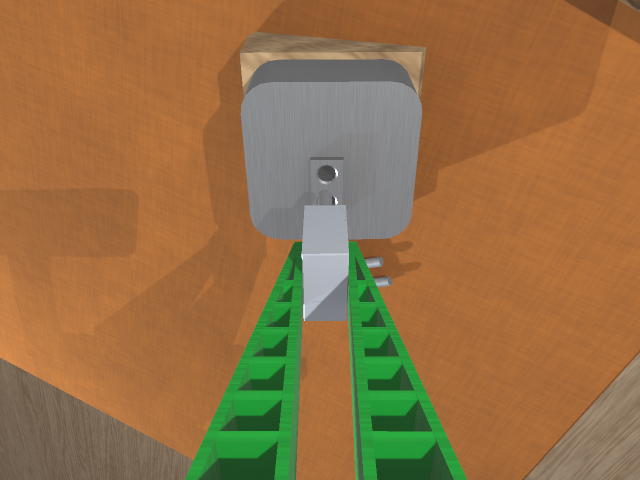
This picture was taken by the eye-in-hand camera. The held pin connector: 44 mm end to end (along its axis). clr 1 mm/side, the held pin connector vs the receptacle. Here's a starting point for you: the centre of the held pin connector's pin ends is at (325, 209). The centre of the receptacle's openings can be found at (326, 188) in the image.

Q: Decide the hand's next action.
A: It's lined up and straight, so slide it straight in.
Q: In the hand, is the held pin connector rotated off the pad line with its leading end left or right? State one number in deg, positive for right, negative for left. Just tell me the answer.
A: 0.0
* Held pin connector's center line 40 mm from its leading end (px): (325, 281)
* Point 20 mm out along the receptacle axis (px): (327, 216)
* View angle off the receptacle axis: 29.0°
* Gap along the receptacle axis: 14 mm
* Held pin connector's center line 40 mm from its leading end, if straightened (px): (325, 281)
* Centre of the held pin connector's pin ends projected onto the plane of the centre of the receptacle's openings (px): (325, 190)
